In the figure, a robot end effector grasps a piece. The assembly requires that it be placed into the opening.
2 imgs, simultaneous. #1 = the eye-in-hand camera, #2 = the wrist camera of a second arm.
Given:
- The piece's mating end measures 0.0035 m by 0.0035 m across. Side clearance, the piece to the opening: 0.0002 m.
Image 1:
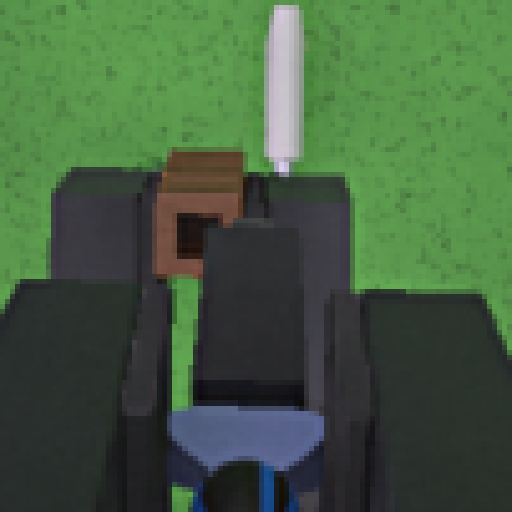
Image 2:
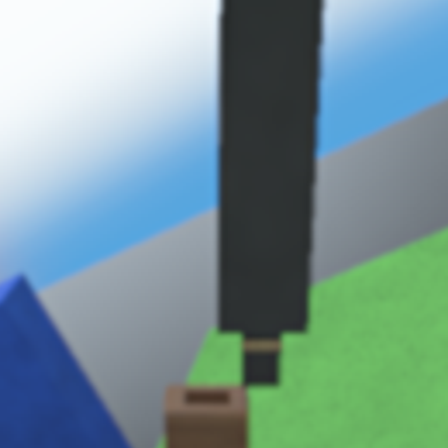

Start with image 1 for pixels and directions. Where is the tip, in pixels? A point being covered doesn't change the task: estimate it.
(253, 237)
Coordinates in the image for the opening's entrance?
(198, 236)
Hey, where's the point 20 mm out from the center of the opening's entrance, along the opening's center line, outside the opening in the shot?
(189, 292)
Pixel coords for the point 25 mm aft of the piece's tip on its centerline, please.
(249, 342)
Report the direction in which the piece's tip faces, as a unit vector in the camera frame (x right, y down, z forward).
[0.00, -0.40, 0.92]
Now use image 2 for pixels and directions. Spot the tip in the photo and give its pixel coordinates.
(260, 379)
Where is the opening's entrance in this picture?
(206, 396)
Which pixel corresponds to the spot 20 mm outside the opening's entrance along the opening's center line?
(206, 167)
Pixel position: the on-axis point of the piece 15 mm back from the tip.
(264, 214)
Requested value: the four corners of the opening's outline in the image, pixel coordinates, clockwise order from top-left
(185, 389), (228, 389), (229, 403), (184, 403)
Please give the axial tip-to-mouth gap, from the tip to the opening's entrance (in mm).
1.4
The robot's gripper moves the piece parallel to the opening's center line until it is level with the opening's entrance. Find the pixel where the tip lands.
(259, 395)
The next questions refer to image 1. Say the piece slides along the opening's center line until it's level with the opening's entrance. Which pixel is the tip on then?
(253, 233)
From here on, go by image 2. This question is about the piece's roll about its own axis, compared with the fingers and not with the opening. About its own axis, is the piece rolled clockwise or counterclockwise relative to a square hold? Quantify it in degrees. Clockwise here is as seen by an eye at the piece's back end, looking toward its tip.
Unclear from this view: probably between 20° clockwise and 11° counterclockwise. I'd look again from closer, or from another side.
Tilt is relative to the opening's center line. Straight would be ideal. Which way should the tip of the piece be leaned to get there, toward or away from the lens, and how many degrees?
Toward the lens, 6°
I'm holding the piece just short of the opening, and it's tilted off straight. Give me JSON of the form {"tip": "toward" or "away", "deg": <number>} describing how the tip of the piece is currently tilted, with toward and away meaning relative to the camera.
{"tip": "away", "deg": 6}
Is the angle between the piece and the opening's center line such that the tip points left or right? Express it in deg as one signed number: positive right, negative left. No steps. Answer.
0
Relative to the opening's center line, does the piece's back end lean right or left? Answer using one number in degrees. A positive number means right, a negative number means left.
0
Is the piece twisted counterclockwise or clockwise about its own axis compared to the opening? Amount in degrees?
Unclear from this view: probably between 27° clockwise and 4° counterclockwise. I'd look again from closer, or from another side.
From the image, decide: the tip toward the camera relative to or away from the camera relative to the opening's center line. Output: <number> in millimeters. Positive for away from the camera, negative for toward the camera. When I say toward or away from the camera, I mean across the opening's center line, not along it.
0.5
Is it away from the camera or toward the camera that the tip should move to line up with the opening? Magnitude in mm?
0.5 mm toward
